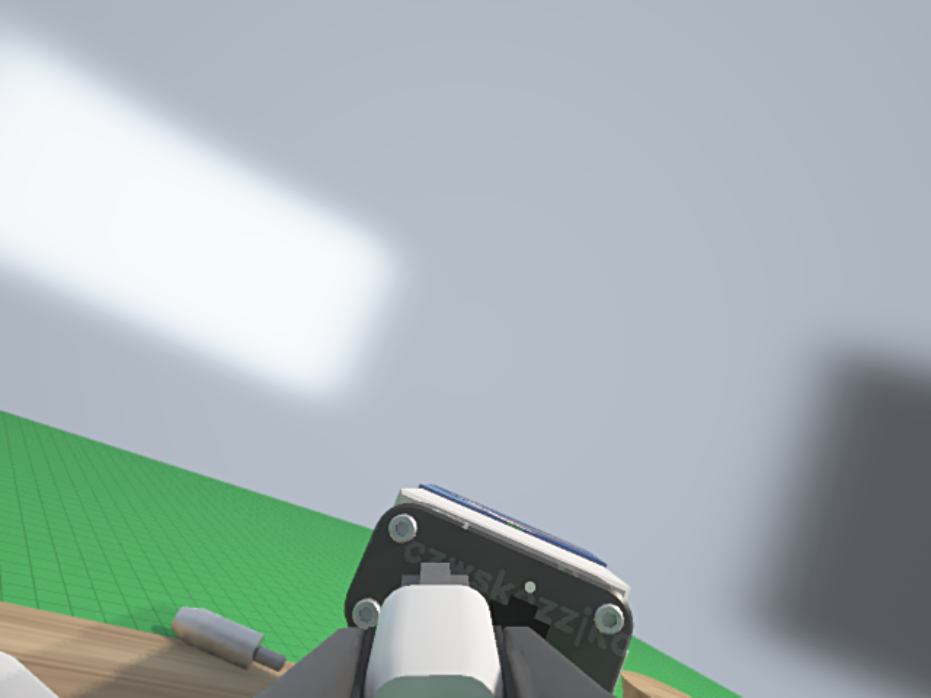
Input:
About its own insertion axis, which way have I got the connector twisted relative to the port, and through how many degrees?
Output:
Counterclockwise, through 21.9 degrees.
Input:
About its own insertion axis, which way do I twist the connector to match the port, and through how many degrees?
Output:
Clockwise, through 21.9 degrees.
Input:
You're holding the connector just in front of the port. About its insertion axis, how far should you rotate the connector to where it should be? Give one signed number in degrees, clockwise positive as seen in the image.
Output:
+21.9°
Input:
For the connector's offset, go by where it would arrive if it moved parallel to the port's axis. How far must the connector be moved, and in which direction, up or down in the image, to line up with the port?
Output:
8.4 mm down
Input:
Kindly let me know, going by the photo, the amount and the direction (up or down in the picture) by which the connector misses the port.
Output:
Up, 8.4 mm
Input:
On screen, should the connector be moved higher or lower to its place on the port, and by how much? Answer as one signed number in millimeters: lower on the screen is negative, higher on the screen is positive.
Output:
-8.4 mm
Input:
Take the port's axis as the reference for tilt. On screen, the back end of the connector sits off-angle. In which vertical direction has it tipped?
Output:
Down
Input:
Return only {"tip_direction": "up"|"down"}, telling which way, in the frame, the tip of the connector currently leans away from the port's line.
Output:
{"tip_direction": "up"}
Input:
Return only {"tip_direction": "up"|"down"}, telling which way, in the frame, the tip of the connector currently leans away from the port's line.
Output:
{"tip_direction": "up"}
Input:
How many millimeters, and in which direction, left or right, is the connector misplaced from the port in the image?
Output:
14.1 mm, left
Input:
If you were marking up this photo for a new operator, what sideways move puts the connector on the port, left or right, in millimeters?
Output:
Right, 14.1 mm
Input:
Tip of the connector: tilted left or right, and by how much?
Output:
Left by 5.3°
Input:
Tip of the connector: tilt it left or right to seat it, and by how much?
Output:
Right by 5.3°
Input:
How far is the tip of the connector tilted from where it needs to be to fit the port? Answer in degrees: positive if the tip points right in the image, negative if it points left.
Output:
-5.3°
